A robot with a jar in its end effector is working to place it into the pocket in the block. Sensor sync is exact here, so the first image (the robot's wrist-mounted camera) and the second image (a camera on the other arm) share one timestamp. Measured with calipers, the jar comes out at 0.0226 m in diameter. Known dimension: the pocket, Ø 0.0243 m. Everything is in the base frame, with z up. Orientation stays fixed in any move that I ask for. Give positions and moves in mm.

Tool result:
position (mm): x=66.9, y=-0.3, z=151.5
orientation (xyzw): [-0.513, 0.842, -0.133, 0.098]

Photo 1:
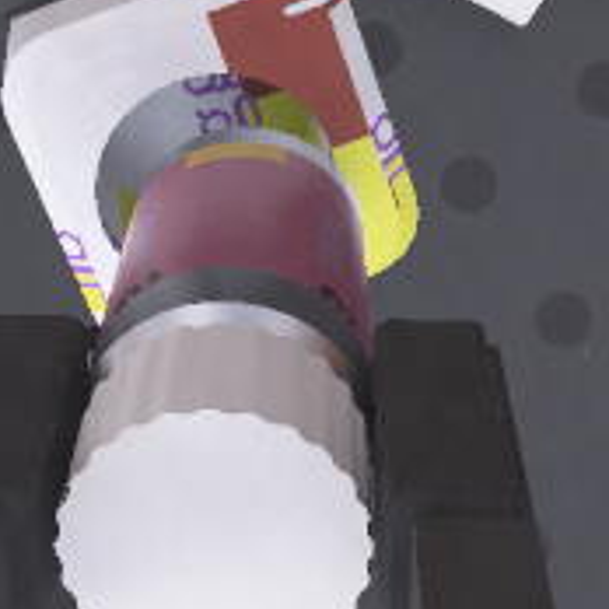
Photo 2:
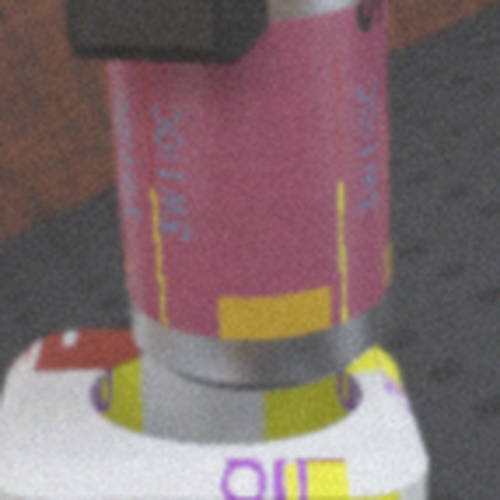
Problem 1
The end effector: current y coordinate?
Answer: -0.3

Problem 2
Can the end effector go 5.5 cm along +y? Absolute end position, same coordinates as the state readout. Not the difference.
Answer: x=66.9, y=54.7, z=151.5
